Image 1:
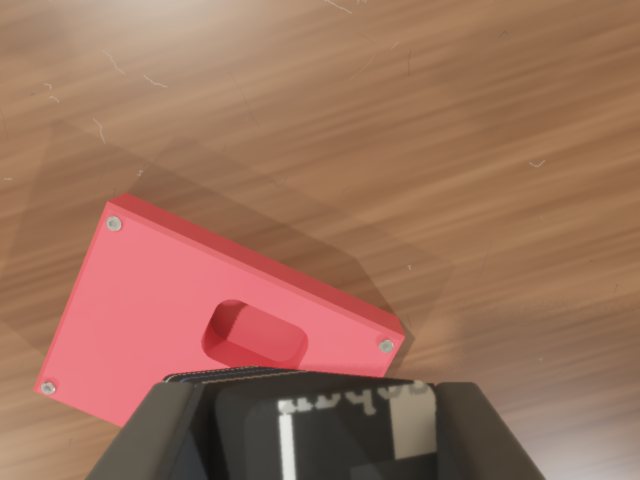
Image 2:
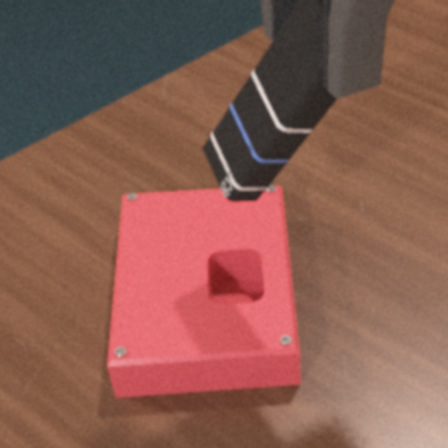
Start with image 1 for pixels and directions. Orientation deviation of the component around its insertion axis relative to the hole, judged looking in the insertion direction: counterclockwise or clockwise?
counterclockwise

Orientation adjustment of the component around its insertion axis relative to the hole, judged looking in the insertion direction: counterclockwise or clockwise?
clockwise

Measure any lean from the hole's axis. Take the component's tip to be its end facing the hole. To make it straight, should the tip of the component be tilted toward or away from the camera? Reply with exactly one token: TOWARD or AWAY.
TOWARD

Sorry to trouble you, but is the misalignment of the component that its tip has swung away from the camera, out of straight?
Yes

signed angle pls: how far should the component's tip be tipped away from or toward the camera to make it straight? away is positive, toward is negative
-30°

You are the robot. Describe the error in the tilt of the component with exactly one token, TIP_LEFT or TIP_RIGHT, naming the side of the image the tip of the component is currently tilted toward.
TIP_LEFT

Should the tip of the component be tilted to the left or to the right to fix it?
The tip should be tilted to the right.

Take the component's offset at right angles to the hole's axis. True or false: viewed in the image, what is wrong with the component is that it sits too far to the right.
False

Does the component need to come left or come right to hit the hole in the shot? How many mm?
Right, 6.9 mm

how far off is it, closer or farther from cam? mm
closer, 2.9 mm

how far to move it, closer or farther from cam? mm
farther, 2.9 mm
